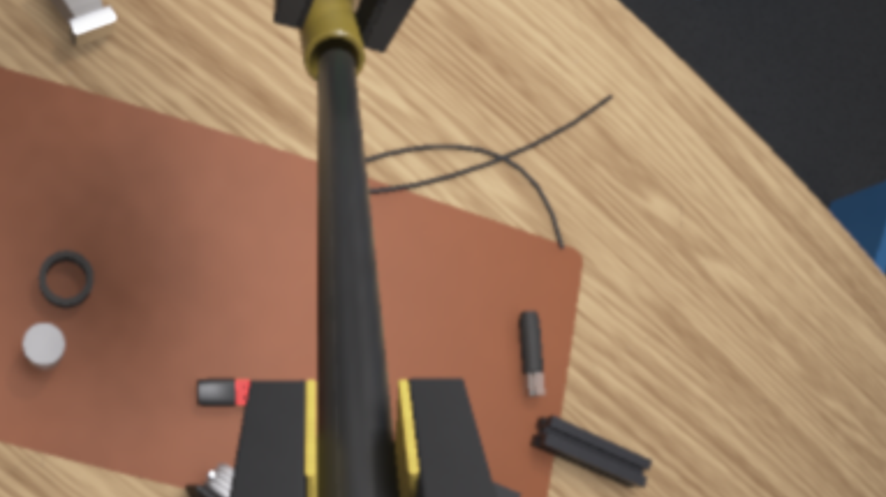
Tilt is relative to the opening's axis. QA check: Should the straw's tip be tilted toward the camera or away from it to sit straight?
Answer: The tip should be tilted 7.8° toward the camera.
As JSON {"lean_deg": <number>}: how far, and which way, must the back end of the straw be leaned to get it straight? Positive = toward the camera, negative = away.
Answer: {"lean_deg": -7.8}
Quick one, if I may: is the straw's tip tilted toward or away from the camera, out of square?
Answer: Away
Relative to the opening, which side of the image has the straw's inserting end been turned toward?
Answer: Right
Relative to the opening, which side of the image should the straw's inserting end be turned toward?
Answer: Left
